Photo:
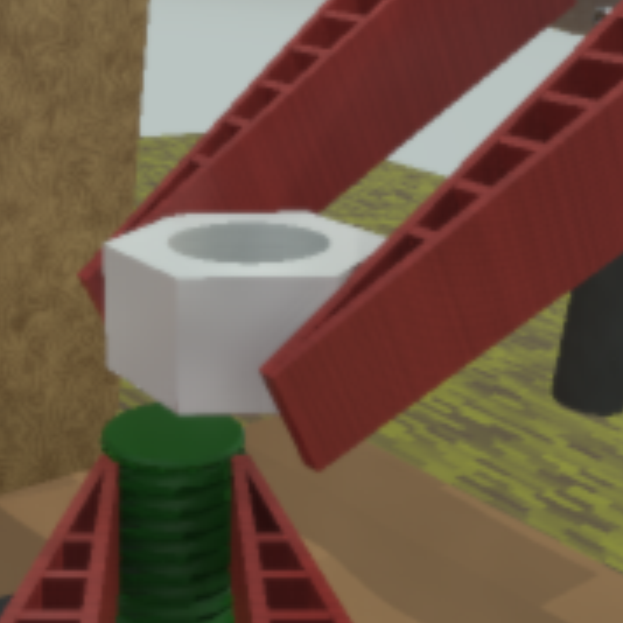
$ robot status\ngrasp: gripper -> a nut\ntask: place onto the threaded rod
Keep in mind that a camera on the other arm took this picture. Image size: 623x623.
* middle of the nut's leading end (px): x=248, y=367
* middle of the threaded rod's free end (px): x=173, y=429
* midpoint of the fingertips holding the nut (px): x=188, y=366
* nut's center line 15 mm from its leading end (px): x=248, y=256
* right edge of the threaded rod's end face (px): x=241, y=430
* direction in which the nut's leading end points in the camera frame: [0.01, 0.97, 0.25]
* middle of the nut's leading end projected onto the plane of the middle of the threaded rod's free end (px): x=247, y=429
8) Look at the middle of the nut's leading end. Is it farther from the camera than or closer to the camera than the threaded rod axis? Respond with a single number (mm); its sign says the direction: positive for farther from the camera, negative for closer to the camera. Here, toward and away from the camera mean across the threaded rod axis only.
+0.5
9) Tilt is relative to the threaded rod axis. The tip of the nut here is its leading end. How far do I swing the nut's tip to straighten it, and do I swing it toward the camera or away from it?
2°, away from the camera
